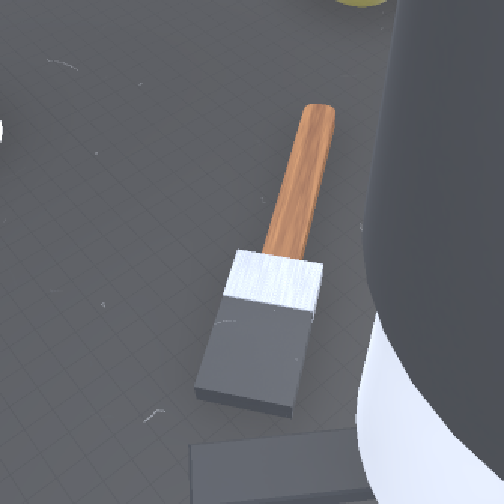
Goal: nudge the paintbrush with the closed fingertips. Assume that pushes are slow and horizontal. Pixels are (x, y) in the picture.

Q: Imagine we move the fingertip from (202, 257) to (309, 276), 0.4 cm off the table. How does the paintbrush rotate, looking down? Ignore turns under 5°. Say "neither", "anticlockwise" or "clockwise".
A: anticlockwise

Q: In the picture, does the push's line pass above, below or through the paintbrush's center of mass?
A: Below it

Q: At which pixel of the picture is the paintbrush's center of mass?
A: (281, 259)
